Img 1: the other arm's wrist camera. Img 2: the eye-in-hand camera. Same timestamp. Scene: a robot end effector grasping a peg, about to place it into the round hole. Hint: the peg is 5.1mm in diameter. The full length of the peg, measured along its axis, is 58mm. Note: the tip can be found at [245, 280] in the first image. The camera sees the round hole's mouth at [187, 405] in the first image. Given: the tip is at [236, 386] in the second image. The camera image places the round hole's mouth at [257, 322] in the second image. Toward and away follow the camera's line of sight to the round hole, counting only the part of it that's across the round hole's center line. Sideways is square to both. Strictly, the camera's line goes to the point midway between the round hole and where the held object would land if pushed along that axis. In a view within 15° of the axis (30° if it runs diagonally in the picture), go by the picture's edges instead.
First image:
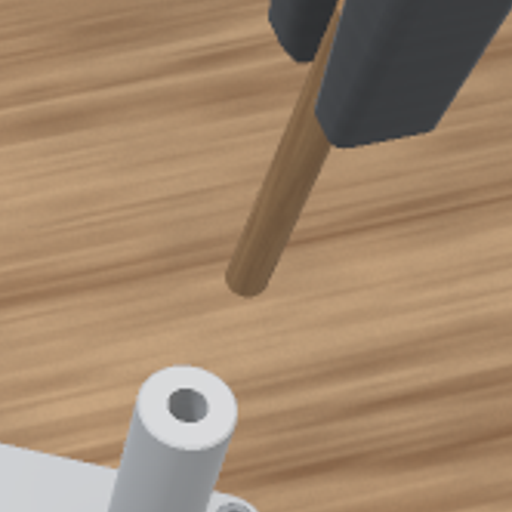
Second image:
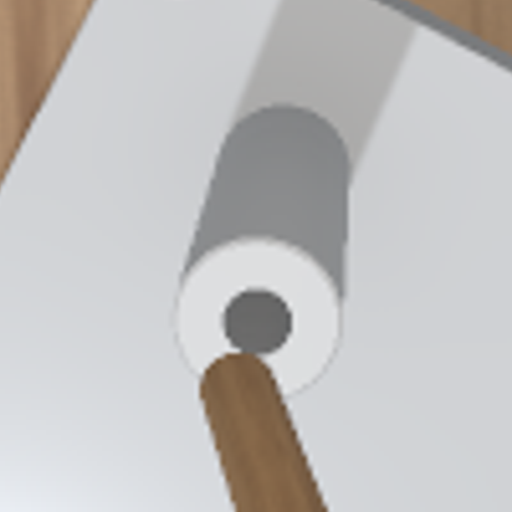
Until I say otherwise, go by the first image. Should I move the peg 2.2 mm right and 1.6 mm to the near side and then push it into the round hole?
Not yet. That move goes the wrong way. Swing the peg's tail end 3° left and 9° to the far side, pivoting on its tip. Move the peg 2.2 mm left and 1.6 mm to the near side. Then slide it straight in.
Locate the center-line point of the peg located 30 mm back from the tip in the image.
[300, 155]
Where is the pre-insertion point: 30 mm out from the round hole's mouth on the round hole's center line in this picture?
[228, 270]
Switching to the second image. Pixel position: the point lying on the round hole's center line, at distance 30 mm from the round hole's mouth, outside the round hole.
[237, 439]
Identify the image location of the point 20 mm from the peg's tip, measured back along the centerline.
[274, 494]
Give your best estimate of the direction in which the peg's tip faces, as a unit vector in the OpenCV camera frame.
[-0.15, -0.26, 0.95]
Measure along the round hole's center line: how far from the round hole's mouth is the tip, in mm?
26.9 mm
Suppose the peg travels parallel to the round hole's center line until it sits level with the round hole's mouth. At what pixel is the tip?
[255, 287]
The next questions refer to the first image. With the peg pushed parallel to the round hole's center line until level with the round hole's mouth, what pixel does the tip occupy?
[207, 400]
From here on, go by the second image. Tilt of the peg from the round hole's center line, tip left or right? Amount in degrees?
Left, 9°
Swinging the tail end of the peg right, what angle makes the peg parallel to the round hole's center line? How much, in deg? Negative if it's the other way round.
-9
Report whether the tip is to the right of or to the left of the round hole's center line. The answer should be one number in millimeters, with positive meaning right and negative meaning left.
-0.1
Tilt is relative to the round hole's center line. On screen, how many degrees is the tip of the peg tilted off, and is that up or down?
3°, up
